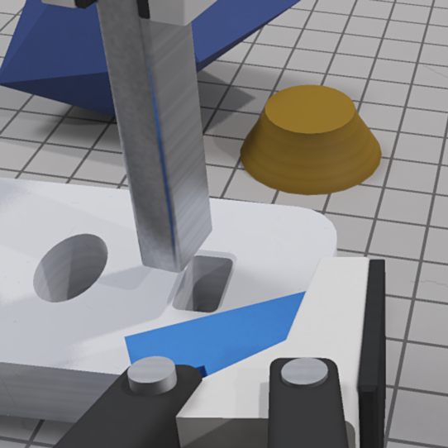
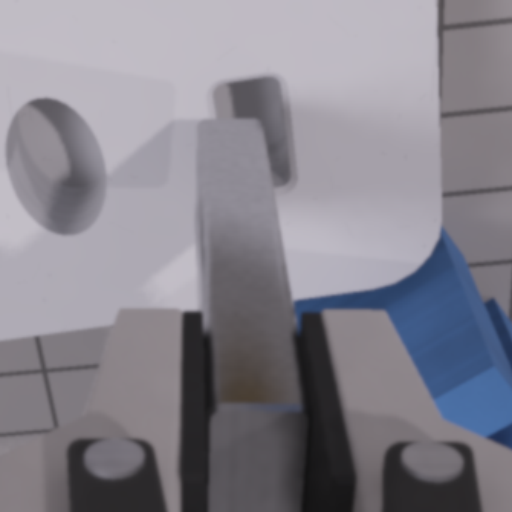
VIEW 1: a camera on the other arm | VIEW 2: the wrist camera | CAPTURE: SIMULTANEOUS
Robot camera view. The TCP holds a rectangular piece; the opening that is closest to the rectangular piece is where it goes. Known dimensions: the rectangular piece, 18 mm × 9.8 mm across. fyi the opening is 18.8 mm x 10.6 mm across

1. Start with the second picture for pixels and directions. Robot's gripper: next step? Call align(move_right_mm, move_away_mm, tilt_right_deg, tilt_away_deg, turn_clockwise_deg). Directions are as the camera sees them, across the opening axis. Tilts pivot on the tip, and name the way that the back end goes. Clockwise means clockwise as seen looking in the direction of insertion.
align(4.4, -0.6, 0, 3, -9)
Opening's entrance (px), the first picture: [203, 280]
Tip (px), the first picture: [178, 247]
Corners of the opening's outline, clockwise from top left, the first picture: [191, 251], [234, 255], [215, 310], [169, 305]
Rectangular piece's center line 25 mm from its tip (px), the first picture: [165, 151]
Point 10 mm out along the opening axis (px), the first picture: [198, 247]
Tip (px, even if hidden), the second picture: [228, 175]
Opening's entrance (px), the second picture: [253, 139]
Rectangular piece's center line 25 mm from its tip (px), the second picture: [235, 251]
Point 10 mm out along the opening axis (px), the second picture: [257, 167]
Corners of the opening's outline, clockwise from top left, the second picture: [210, 87], [280, 76], [292, 188], [227, 197]
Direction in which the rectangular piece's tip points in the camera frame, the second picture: [0.01, -0.53, 0.85]
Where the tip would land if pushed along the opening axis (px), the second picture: [225, 146]
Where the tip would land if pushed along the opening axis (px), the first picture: [183, 279]

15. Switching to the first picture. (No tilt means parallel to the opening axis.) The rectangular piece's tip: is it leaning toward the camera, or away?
toward
